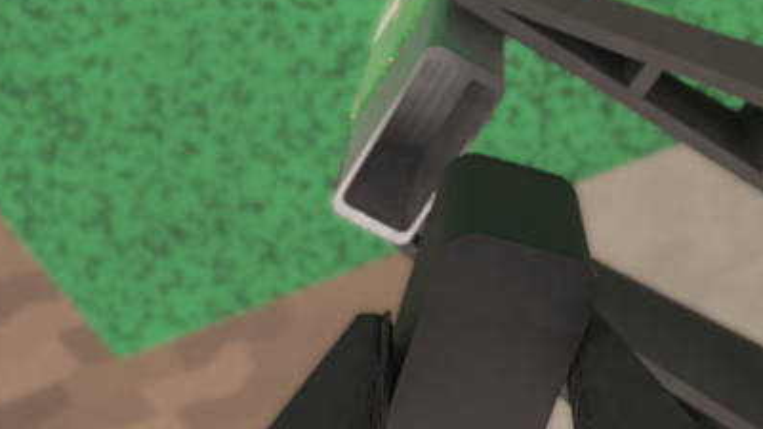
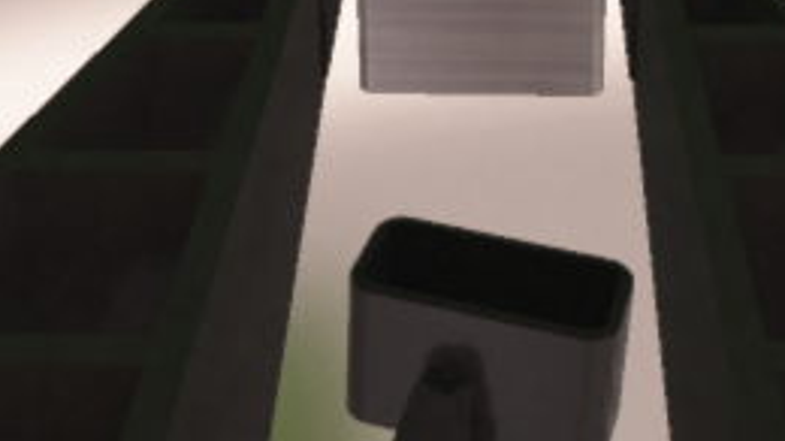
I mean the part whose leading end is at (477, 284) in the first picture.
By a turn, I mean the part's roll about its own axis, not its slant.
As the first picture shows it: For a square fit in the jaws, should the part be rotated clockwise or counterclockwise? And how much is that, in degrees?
18 deg counterclockwise
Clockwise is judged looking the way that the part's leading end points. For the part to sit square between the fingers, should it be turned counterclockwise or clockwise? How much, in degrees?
18 deg counterclockwise
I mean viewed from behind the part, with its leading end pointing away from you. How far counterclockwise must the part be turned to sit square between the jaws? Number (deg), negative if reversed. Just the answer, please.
18
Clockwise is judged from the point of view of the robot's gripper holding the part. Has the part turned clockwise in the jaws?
Yes
